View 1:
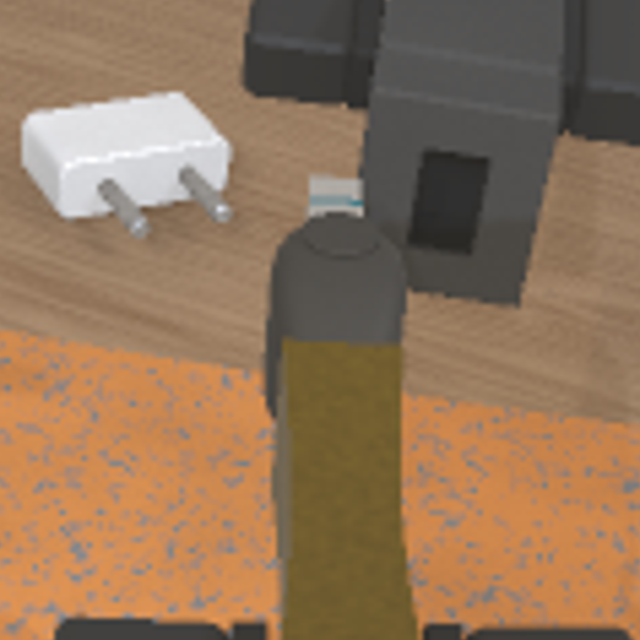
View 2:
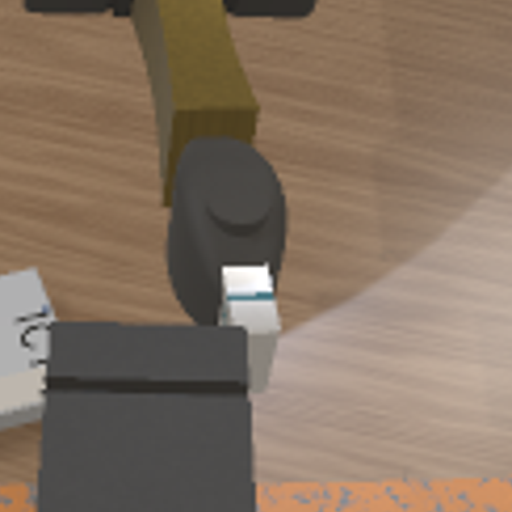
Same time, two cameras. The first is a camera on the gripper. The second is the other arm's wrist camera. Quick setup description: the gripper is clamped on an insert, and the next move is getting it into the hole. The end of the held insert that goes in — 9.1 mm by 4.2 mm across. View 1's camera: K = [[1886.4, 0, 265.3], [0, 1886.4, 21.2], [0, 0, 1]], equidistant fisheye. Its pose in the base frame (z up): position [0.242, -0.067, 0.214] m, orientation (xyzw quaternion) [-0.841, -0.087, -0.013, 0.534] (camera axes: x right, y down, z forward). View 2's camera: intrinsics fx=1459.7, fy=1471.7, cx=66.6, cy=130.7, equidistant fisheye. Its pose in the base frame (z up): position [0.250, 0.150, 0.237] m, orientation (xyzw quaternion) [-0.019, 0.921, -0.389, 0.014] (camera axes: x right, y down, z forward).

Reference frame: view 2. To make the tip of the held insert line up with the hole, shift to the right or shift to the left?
Left
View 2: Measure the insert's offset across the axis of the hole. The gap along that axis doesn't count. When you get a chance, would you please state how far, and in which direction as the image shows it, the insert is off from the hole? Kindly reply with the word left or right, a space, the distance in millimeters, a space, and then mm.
right 9.7 mm
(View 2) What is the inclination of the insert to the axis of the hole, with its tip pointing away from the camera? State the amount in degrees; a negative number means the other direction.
5
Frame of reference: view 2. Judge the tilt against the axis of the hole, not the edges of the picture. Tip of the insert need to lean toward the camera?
Yes
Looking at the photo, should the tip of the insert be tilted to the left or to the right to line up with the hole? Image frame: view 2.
To the left.
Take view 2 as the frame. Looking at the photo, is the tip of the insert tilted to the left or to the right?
To the right.
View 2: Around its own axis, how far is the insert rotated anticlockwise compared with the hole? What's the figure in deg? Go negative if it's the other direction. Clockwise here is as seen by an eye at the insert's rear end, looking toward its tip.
2
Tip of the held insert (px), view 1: (331,221)
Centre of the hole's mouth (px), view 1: (447,204)
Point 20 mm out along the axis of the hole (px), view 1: (430,352)
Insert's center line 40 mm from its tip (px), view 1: (338,540)
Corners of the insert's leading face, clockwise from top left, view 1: (311,176), (358,179), (350,264), (304,262)
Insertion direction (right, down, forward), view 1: [0.14, -0.50, 0.85]
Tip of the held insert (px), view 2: (251,364)
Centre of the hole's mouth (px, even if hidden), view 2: (143,404)
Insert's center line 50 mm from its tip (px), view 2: (179,16)
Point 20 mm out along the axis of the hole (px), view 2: (145,248)
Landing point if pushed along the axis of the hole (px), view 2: (253,406)
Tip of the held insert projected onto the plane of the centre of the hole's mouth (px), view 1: (337,186)
